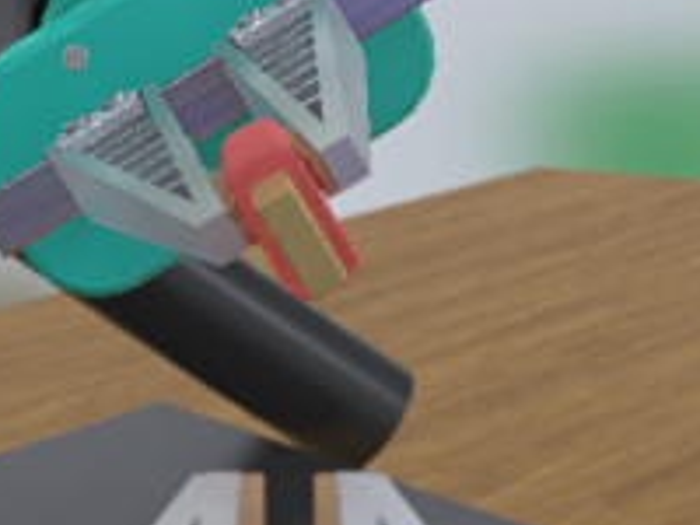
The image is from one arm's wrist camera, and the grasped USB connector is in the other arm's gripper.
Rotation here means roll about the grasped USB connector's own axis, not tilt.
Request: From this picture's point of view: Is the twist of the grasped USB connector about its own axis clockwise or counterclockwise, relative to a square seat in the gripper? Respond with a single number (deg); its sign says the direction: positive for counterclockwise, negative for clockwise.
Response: 0
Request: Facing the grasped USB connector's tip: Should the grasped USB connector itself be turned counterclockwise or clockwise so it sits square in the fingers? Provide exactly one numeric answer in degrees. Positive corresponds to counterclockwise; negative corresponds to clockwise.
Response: 0
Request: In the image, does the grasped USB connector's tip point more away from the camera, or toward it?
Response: toward
